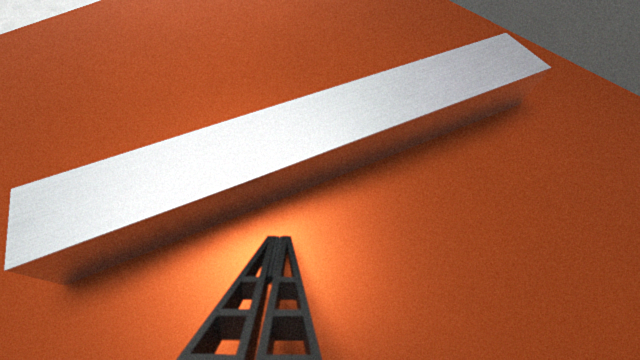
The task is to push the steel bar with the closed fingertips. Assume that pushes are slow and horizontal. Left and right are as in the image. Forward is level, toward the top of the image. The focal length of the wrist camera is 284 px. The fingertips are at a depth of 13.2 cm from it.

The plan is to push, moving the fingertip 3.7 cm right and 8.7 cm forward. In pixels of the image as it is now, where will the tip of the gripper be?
(348, 104)

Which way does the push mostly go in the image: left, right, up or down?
up

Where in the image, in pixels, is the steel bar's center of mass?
(324, 136)

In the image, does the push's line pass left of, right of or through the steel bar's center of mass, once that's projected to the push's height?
Through it

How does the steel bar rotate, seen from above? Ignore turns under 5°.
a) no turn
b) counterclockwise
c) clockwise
a

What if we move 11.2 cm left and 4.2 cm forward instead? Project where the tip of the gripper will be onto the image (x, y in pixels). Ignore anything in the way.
(75, 162)
